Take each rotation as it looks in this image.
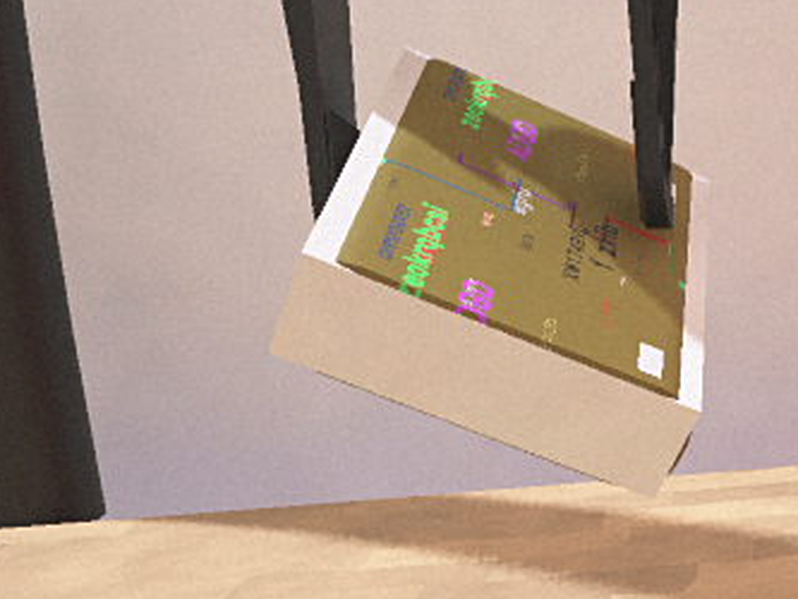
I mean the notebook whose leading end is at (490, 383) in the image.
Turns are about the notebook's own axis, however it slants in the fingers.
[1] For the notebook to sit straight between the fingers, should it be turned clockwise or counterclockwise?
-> Counterclockwise
